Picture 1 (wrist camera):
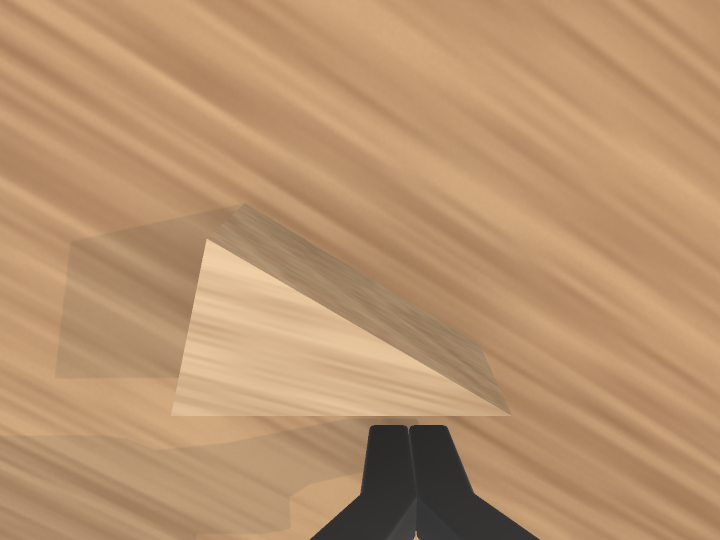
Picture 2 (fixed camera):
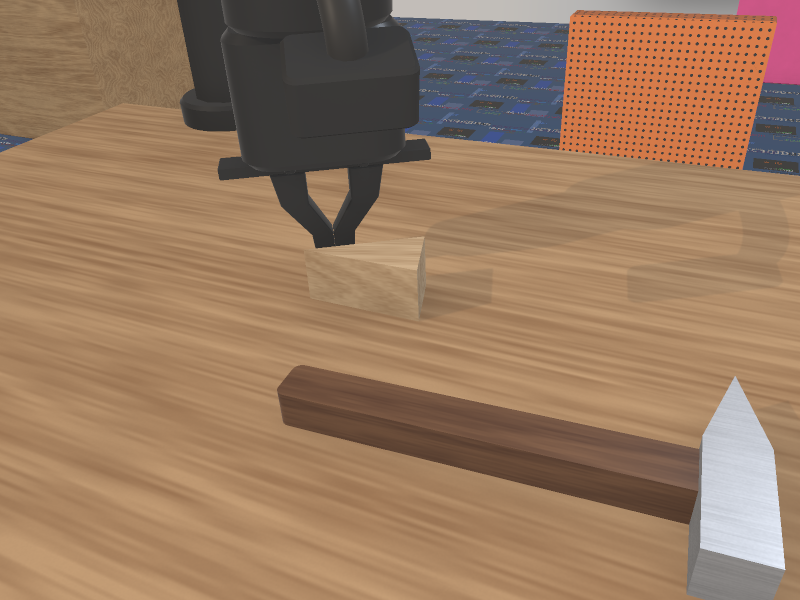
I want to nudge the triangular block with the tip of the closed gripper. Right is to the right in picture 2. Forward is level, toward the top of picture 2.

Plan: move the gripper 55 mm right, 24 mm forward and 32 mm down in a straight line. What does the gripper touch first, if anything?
The table
